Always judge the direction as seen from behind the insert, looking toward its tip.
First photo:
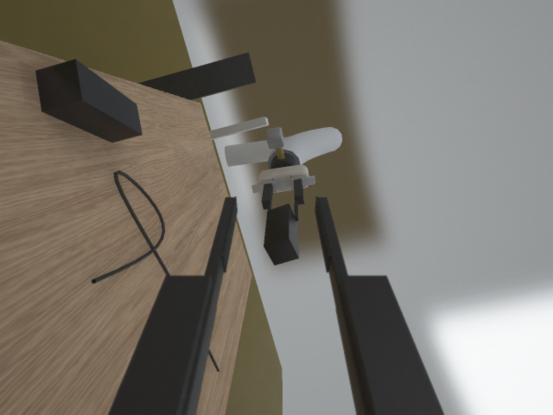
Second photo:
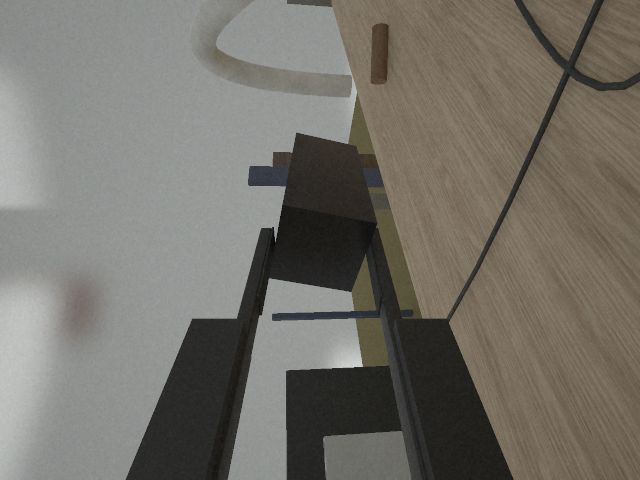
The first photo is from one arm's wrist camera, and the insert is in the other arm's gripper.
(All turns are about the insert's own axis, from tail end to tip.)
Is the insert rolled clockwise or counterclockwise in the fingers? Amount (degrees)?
13° clockwise
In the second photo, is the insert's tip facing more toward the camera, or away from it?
Away
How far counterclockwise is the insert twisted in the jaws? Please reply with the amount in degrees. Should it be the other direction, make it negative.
-13
